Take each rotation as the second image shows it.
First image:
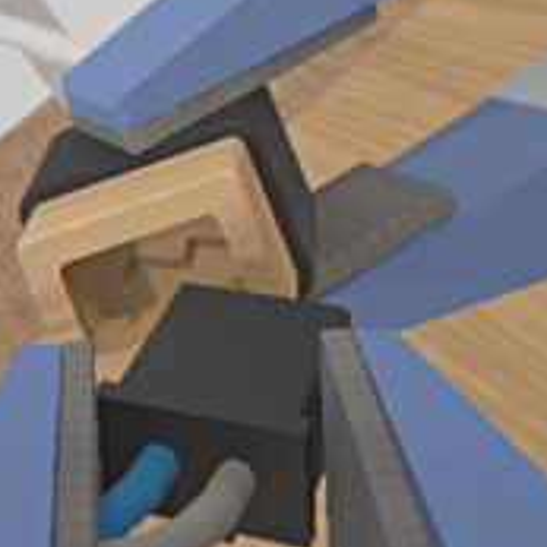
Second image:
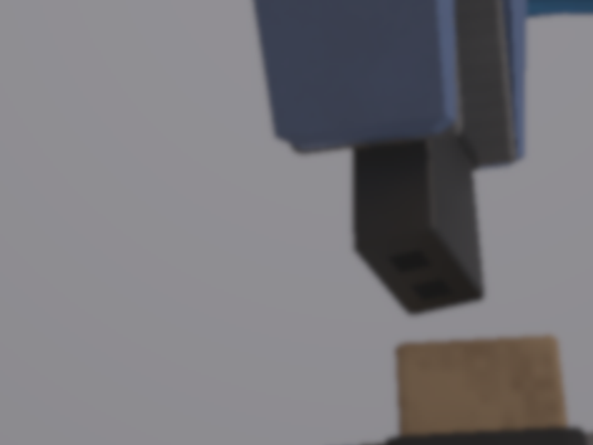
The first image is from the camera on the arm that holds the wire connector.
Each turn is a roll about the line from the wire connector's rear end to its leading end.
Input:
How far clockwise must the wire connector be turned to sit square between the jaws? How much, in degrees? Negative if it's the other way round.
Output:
-2

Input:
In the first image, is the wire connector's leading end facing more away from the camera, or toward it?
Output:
away

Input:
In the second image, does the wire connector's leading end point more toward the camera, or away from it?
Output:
toward
